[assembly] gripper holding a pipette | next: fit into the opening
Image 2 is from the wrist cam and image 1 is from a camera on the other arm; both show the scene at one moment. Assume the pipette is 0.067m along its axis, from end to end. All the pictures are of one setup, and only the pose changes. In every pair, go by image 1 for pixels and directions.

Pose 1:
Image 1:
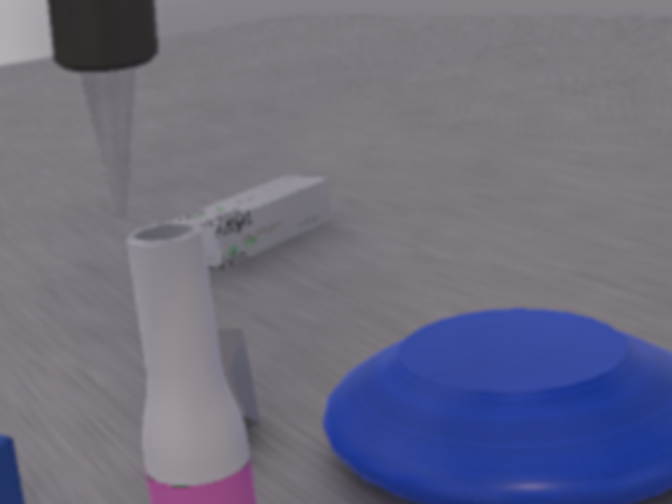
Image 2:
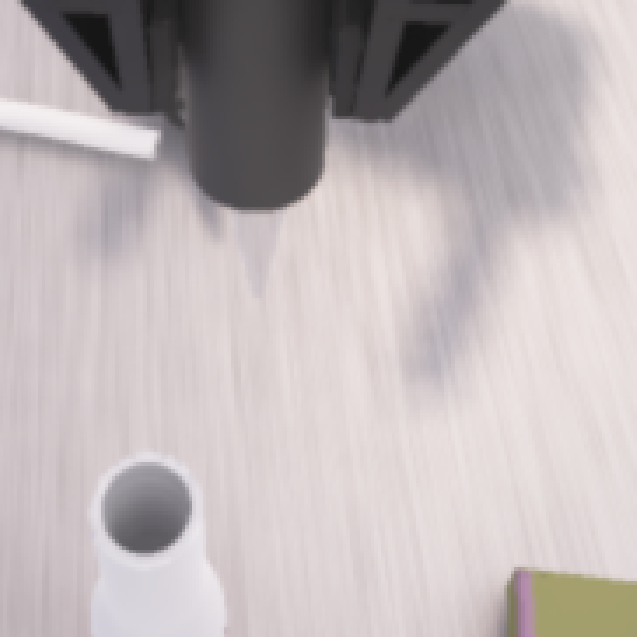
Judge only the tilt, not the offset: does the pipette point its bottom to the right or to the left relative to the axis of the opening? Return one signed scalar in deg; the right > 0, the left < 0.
-3
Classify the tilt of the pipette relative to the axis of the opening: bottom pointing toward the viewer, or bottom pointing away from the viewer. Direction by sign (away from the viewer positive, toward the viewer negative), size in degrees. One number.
6
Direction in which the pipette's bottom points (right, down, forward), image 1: [0.07, 0.96, 0.28]

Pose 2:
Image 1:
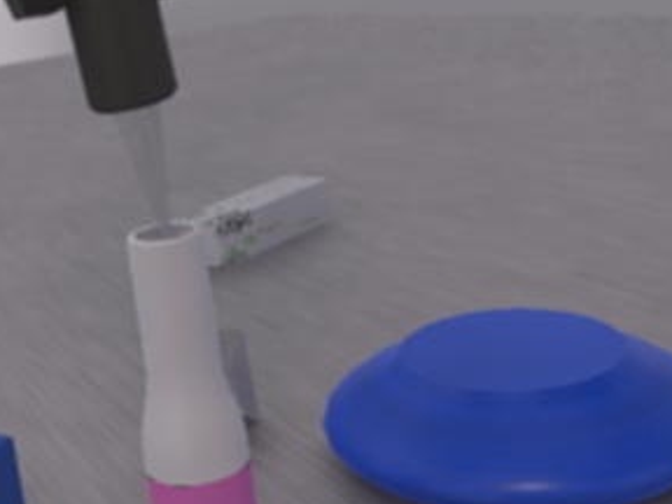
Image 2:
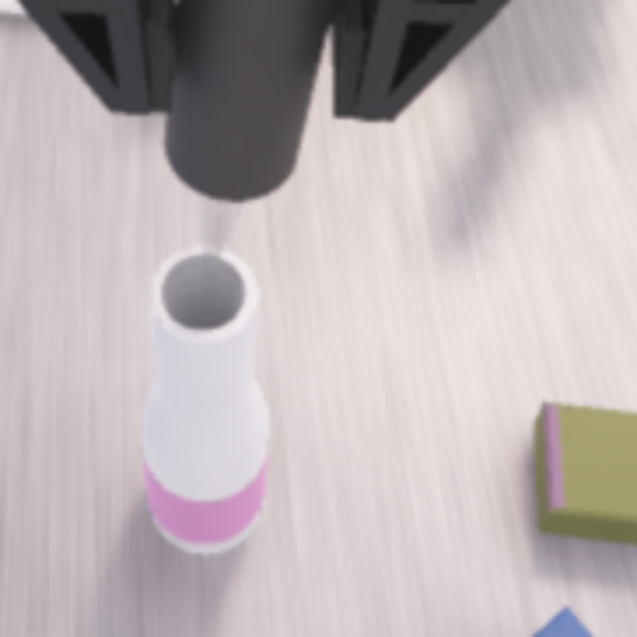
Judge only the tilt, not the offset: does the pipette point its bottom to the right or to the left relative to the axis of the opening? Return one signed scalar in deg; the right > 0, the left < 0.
5
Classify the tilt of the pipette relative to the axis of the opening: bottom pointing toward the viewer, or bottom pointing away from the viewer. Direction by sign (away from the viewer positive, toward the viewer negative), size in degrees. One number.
2
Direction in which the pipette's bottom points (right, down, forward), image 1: [0.22, 0.95, 0.21]

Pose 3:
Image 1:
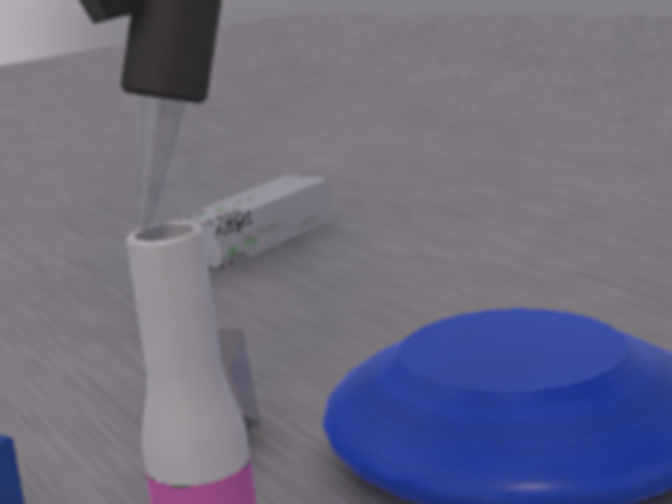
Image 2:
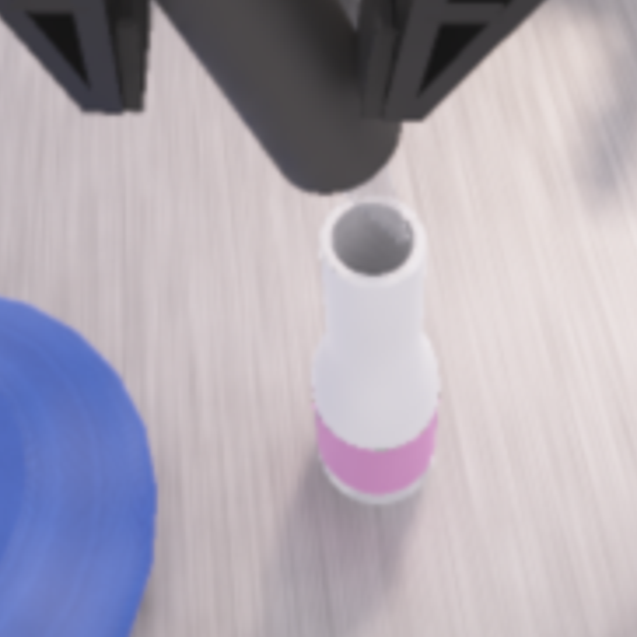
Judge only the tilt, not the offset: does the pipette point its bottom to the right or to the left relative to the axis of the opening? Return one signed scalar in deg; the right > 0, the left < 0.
-17
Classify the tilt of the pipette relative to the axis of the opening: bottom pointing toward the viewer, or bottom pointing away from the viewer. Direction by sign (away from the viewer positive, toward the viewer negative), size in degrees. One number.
-7
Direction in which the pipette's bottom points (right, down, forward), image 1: [-0.14, 0.99, 0.05]

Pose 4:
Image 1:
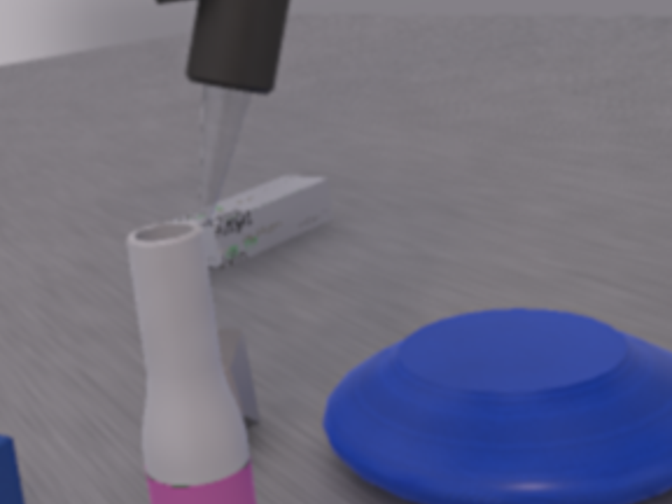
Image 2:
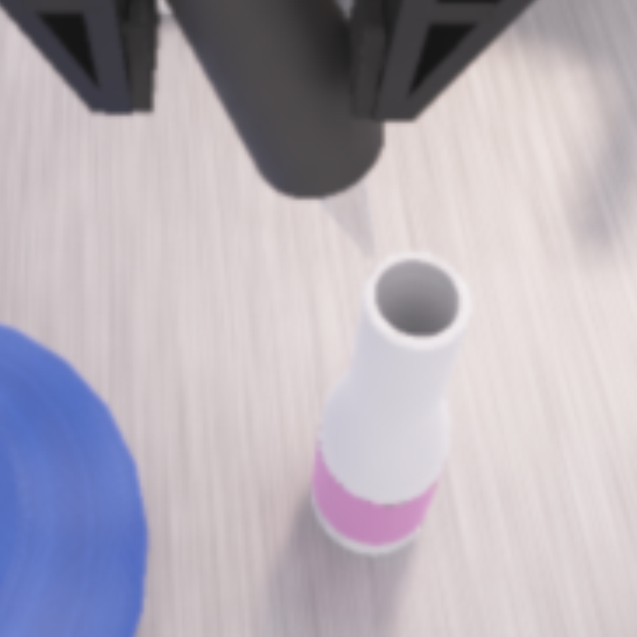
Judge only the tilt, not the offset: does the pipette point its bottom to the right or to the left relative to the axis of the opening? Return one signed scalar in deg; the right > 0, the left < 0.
-18
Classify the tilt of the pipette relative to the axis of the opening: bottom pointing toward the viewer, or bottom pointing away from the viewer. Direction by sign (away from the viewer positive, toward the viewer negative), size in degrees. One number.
-6
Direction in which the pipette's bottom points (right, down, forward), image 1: [-0.17, 0.98, 0.08]

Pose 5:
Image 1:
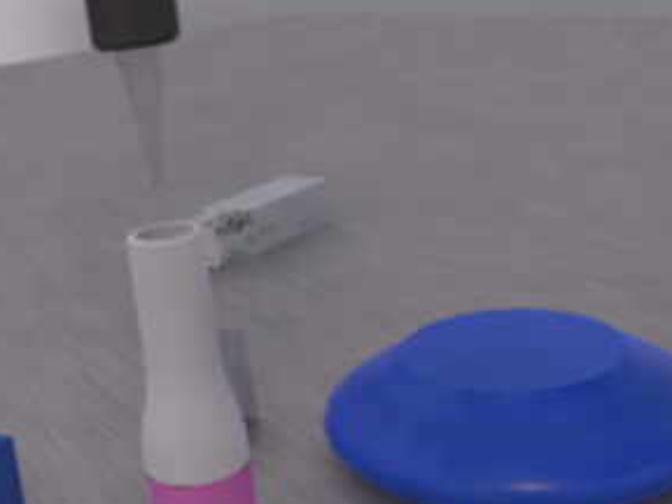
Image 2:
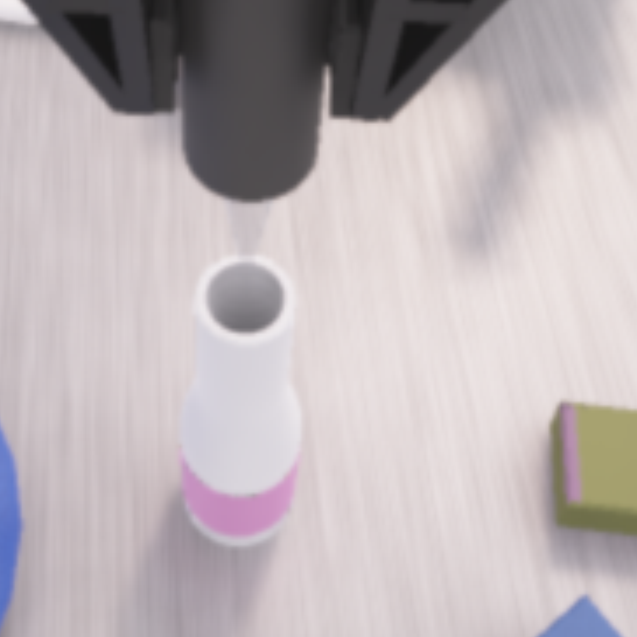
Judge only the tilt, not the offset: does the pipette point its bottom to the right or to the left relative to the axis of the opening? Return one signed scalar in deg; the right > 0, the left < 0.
0
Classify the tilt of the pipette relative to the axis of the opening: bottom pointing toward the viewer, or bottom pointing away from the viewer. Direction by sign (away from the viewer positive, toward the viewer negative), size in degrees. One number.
0
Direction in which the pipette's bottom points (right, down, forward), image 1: [0.14, 0.97, 0.18]
